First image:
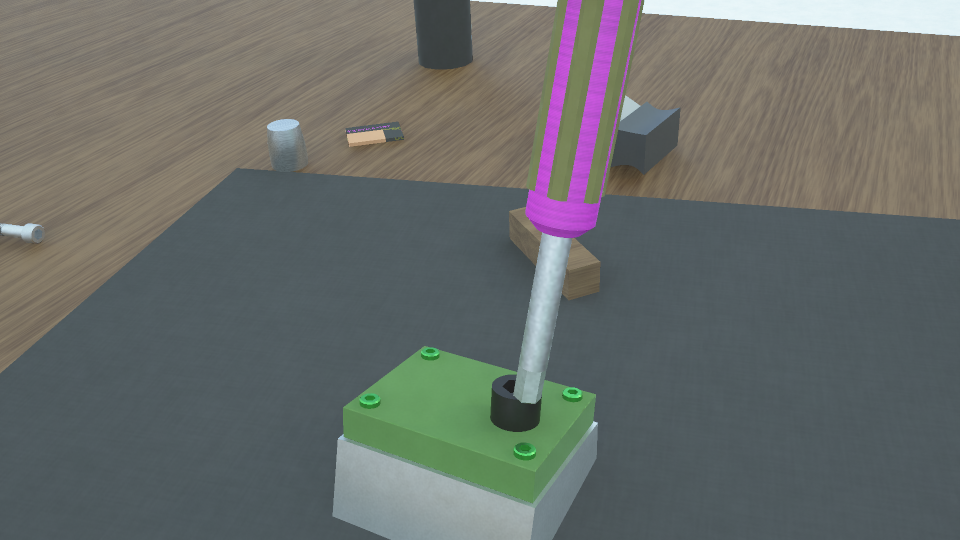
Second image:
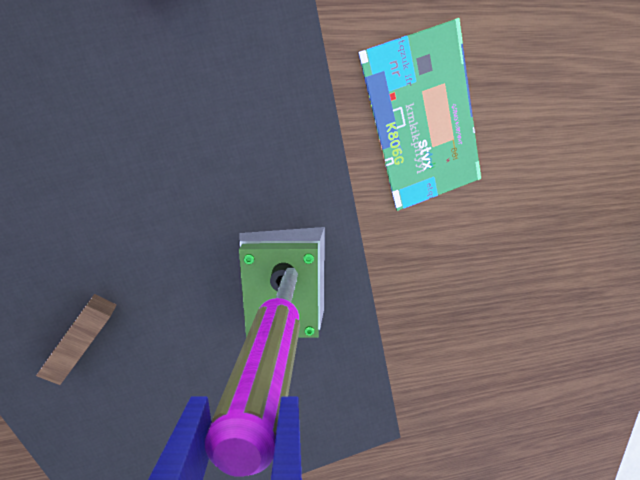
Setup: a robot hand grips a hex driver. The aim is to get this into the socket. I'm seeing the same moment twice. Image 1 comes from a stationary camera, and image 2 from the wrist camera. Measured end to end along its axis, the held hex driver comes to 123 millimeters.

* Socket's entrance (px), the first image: (517, 386)
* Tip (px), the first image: (526, 398)
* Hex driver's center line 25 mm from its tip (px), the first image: (542, 314)
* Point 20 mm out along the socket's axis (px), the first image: (521, 321)
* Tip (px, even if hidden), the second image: (291, 273)
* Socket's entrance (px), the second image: (282, 281)
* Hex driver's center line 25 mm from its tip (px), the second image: (285, 291)
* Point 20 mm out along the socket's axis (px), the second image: (279, 299)
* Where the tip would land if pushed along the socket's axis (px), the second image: (291, 273)
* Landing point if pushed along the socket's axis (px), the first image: (526, 399)

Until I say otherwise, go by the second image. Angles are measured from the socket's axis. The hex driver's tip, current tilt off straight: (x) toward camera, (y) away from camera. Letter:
y

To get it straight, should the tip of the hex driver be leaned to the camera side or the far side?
Lean it 4° to the camera side.

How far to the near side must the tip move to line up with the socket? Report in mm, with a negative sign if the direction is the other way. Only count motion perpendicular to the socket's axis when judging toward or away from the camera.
-6

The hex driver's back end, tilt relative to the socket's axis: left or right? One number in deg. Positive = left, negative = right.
4

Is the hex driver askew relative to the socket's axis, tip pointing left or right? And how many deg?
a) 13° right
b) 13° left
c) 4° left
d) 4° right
d

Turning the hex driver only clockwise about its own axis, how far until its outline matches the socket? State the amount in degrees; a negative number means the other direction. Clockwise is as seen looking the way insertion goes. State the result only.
0

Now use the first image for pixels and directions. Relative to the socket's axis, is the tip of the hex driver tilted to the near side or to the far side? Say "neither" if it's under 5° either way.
neither

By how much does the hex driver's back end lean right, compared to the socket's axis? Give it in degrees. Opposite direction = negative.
6
